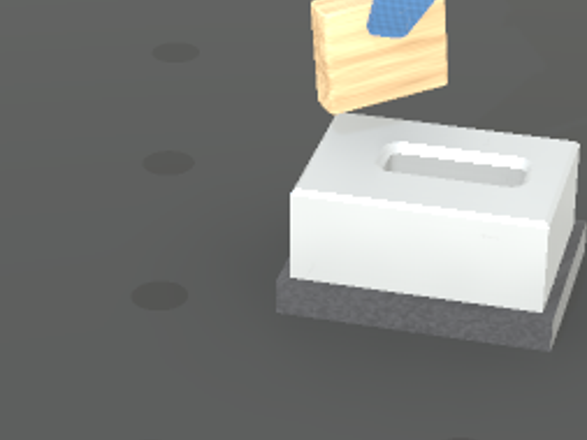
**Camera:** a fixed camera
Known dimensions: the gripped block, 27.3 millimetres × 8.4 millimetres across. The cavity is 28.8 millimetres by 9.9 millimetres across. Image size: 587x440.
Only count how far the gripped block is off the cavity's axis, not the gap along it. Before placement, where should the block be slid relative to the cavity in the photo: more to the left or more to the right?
It should be slid more to the right.
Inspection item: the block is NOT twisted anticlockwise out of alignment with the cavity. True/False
False
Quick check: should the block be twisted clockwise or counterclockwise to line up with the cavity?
clockwise
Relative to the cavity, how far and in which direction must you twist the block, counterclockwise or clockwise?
Twist it 38° clockwise.
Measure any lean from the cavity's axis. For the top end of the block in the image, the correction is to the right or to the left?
right
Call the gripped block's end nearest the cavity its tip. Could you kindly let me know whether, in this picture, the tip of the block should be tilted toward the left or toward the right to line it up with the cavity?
The tip should be tilted toward the left.
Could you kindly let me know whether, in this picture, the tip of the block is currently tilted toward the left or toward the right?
The tip is tilted toward the right.
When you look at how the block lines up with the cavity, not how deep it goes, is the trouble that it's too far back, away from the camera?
Yes
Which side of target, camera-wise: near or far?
Far.
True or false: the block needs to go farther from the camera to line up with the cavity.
False
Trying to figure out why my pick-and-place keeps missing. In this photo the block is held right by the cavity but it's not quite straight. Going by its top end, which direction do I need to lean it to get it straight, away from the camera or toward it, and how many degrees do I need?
Away from the camera, 3°
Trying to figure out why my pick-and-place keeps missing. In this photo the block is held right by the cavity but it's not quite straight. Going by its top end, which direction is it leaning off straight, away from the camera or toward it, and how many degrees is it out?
Toward the camera, 3°
